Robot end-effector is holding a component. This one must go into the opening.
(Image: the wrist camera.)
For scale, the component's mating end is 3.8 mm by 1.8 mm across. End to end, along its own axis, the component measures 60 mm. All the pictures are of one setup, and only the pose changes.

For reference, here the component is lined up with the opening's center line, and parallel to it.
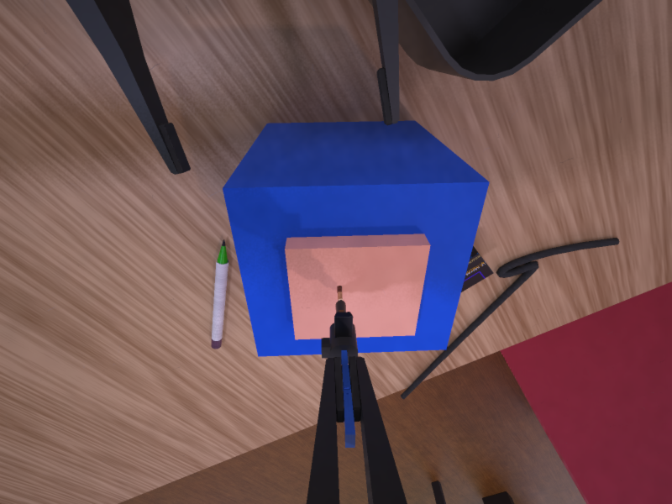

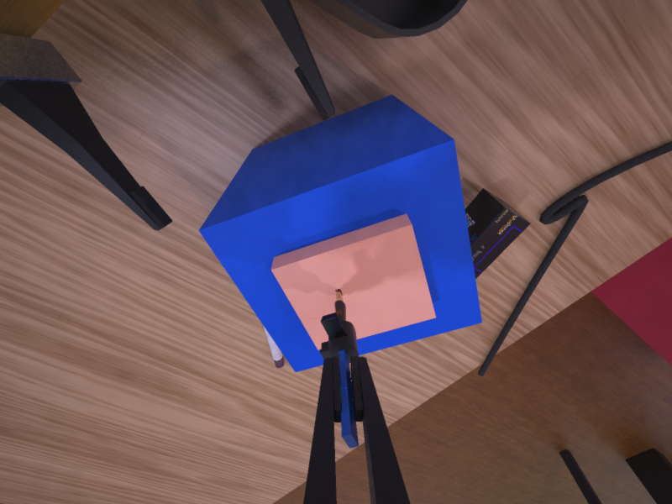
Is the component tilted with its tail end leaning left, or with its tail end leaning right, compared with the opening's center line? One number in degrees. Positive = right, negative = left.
0

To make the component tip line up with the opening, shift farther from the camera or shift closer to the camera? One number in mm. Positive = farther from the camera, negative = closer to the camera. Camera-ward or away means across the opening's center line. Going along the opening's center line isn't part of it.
0.0
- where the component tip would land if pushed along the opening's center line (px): (339,292)

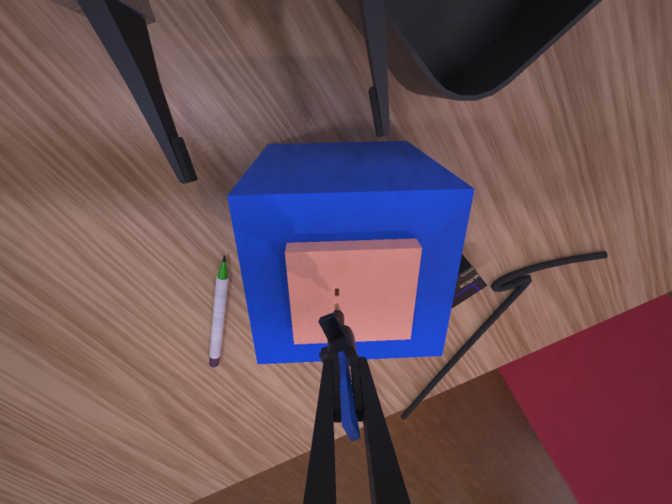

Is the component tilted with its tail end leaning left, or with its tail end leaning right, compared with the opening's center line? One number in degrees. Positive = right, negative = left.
1

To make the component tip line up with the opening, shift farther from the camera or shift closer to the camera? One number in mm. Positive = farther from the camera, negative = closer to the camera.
-1.5
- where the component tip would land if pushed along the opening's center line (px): (336,295)

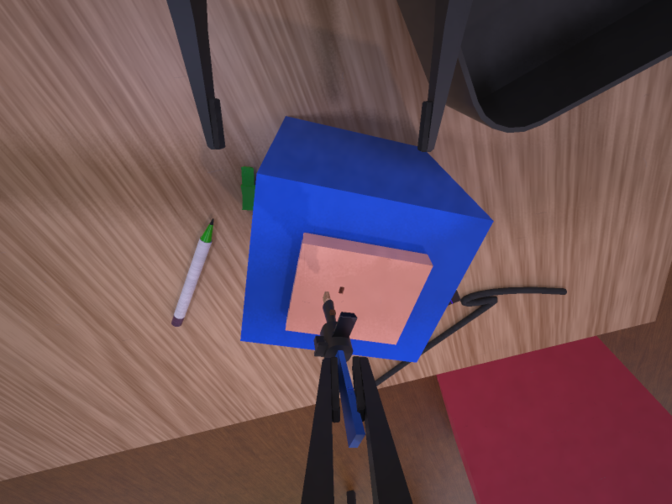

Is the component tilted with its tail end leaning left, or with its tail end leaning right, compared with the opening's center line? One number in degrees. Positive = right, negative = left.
7

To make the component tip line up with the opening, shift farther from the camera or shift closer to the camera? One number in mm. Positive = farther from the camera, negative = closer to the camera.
6.6
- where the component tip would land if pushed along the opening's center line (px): (325,279)
